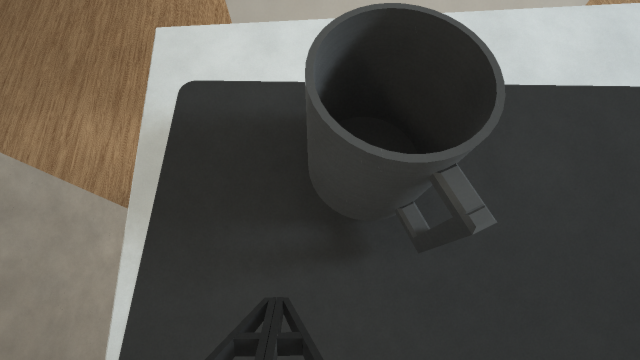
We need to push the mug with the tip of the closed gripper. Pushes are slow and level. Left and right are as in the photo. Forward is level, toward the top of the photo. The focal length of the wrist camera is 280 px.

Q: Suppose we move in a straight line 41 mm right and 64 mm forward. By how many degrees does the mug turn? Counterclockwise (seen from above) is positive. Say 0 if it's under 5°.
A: 0

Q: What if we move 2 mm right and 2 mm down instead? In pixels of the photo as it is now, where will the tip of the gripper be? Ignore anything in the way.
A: (281, 303)

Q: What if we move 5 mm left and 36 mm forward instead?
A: (268, 203)

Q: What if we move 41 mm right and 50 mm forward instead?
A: (381, 171)
